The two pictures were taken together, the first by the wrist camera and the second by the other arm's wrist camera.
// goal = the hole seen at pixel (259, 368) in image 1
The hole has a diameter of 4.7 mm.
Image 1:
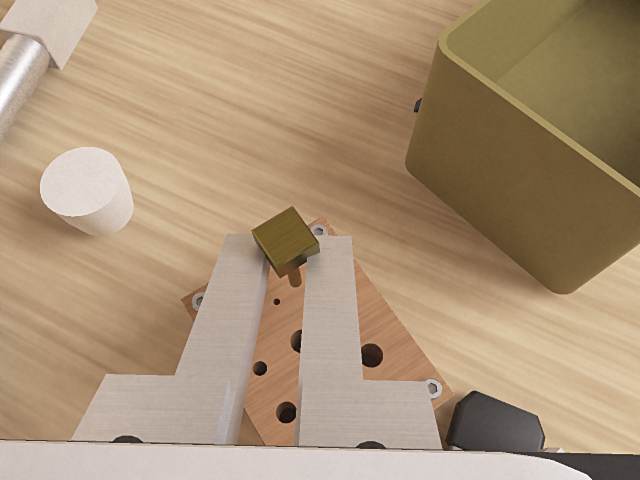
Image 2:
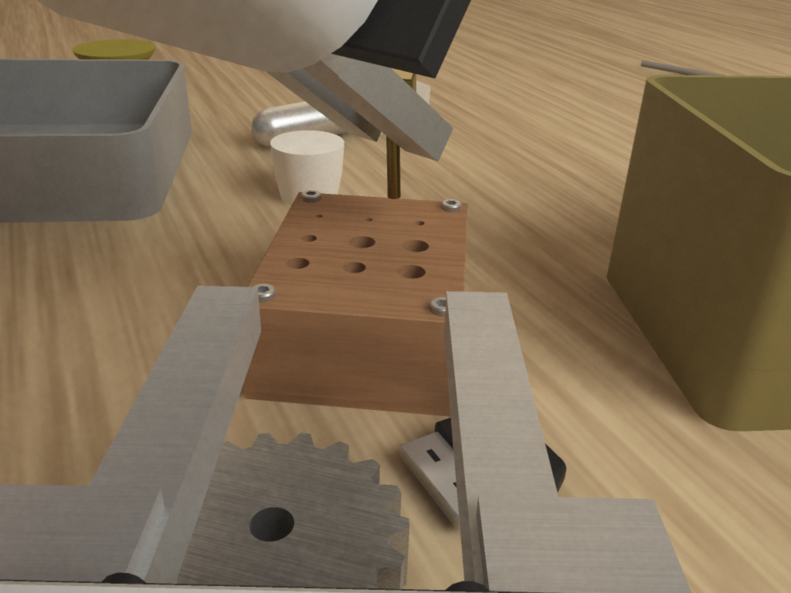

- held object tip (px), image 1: (295, 281)
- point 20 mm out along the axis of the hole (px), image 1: (252, 355)
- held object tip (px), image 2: (394, 196)
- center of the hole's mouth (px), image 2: (309, 238)
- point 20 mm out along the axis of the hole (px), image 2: (307, 175)
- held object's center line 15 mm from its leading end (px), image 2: (393, 150)
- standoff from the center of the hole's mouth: 8.6 mm
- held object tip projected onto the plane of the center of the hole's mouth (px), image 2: (393, 221)
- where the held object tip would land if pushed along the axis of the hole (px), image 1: (296, 290)
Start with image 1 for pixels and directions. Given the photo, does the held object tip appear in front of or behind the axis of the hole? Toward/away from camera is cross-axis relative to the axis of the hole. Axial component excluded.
behind
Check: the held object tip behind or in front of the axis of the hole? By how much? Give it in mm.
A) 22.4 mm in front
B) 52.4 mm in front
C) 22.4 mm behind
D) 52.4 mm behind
C
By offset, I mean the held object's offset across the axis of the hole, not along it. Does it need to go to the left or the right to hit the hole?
left
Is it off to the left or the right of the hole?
right
